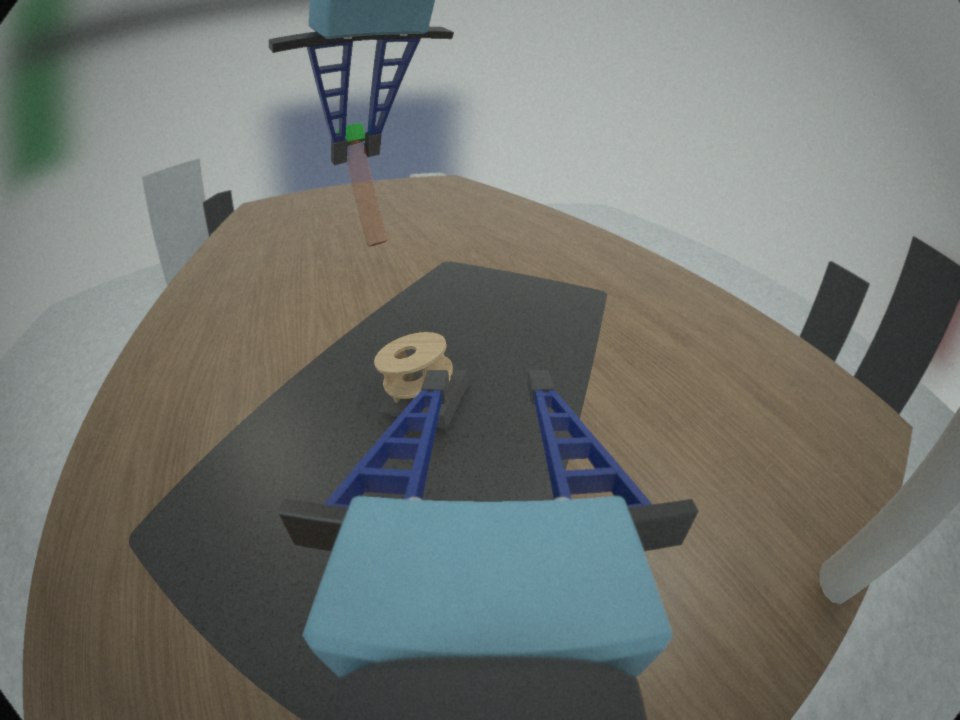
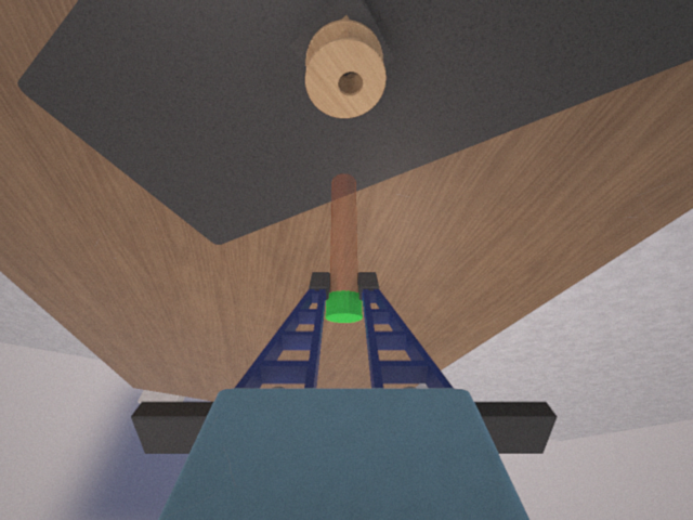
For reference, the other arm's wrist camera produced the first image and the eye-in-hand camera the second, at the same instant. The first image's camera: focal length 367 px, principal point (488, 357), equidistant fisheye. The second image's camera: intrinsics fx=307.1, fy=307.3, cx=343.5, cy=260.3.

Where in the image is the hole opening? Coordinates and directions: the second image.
(350, 84)

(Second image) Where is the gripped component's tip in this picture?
(344, 180)

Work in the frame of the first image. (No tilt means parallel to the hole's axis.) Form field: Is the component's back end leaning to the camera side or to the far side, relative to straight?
The back end leans 3° to the far side.

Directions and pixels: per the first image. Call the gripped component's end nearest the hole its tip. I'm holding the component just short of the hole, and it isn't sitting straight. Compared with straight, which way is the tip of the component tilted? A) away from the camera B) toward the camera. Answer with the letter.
B

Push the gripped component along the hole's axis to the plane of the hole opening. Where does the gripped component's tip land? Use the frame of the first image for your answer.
(409, 345)

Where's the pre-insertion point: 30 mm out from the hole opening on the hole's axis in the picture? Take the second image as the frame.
(352, 109)

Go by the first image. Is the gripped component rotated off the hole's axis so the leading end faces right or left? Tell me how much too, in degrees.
left, 1°

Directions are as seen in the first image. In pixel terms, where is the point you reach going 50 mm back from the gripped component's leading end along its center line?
(361, 180)

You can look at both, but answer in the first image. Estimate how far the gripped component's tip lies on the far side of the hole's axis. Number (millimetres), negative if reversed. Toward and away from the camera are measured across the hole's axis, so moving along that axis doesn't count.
10.3

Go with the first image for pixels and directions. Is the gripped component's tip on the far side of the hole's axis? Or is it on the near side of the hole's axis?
far side

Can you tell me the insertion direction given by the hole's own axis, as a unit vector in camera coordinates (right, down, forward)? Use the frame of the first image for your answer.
[0.19, 0.84, 0.51]

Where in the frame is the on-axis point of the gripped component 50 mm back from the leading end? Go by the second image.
(344, 247)

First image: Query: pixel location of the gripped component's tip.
(377, 243)

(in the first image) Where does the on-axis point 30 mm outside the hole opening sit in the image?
(394, 319)

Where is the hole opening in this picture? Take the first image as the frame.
(405, 352)

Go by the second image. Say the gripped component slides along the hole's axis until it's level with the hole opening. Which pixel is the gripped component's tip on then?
(339, 94)

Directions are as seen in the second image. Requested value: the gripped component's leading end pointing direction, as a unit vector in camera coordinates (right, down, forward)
[0.00, -0.90, 0.43]

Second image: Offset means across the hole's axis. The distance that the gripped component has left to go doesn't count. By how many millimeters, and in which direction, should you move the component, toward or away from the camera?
7.6 mm toward the camera

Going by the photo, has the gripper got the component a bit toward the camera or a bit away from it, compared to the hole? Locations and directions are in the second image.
A bit away from the camera, 7.6 mm.
